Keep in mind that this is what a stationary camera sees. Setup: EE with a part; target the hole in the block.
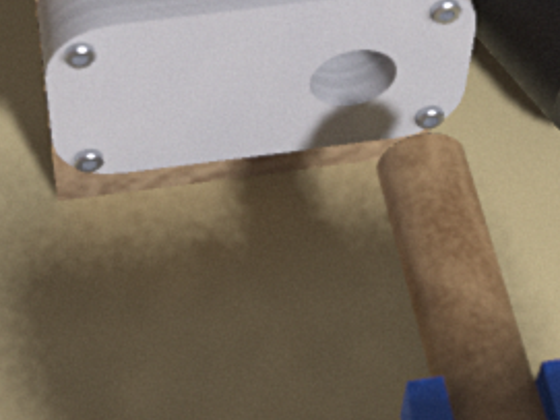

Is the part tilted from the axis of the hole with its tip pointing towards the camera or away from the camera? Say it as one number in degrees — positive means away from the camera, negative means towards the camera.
0
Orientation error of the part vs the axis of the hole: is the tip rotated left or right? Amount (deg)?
0°
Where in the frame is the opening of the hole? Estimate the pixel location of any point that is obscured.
[353, 78]
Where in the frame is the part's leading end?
[419, 156]
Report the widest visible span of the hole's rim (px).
89 px
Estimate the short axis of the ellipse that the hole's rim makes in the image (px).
53 px
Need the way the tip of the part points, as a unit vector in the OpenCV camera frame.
[-0.15, -0.74, 0.66]
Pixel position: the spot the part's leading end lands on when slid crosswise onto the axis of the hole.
[376, 165]
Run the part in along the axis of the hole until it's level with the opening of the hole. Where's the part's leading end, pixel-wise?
[394, 70]
